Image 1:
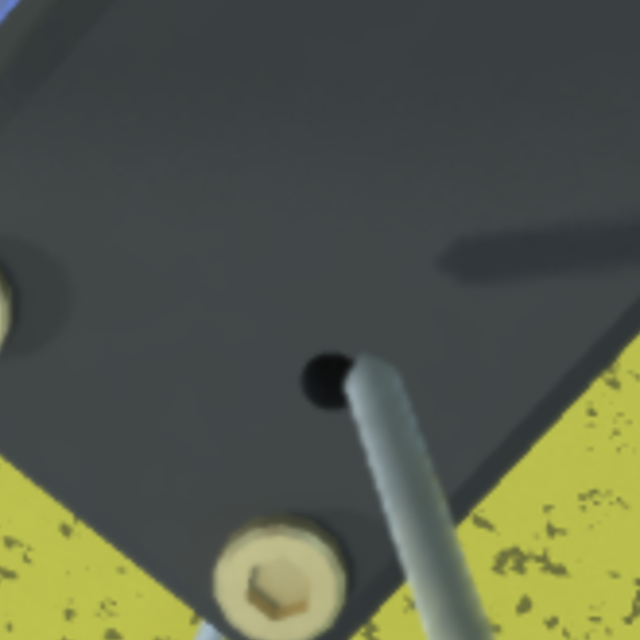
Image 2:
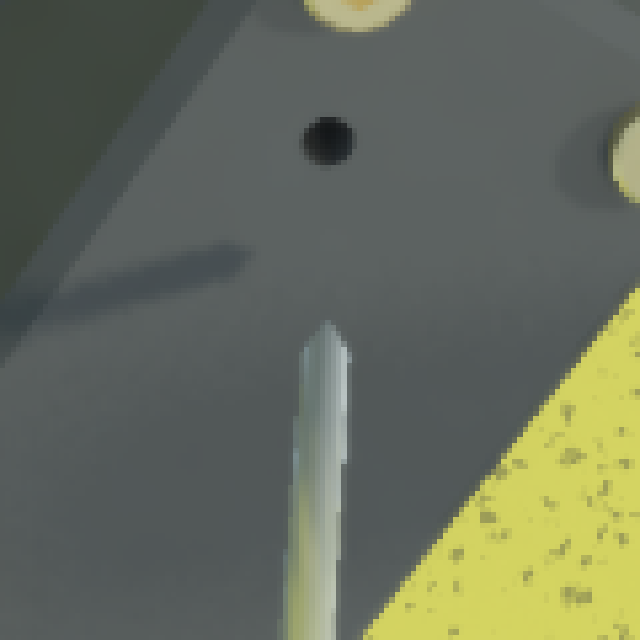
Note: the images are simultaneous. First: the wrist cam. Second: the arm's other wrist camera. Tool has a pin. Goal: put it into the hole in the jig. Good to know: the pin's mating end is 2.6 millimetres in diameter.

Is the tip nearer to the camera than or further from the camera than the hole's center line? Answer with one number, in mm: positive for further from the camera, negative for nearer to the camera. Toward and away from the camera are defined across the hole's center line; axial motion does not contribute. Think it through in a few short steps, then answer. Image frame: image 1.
Image 1: tip at (363, 357), hole at (331, 381)
Image 2: tip at (327, 323), hole at (327, 142)
Let g be the gap along the axis, d the offset away from image 1's camera, and s the offset to the right in image 1
s ≈ 1.3 mm
In image 1 it looks -1.5 mm out along the axis: 0.35 g + 0.94 d - 0.01 s = -1.5
In image 2 it looks 9.7 mm out along the axis: 0.45 g - 0.82 d - 0.34 s = 9.7
Solving: g = 11.7 mm, d = -5.9 mm
=> -5.9
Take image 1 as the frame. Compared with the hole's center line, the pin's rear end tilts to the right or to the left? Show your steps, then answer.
Tip at (363, 357)
20 mm back along its center line: (419, 519)
If it were straight, that would be at (335, 511)
The difference has a component of 85.0 px to the right
At about 23.24 px/mm, that's 85.0 / 23.24 = 3.7 mm
Its rear end leans asin(3.7 / 20) = 11° that way, so its tip points to the left
=> right
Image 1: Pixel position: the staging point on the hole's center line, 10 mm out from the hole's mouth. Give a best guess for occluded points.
(317, 450)
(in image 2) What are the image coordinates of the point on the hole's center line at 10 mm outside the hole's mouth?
(355, 217)
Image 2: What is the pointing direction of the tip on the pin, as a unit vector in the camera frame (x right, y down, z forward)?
[0.11, -0.49, 0.86]
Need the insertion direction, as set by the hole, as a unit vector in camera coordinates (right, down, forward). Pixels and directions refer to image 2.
[-0.07, -0.49, 0.87]
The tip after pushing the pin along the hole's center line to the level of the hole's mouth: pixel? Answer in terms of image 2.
(297, 231)
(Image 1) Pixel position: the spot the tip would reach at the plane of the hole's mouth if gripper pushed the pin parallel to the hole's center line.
(378, 280)
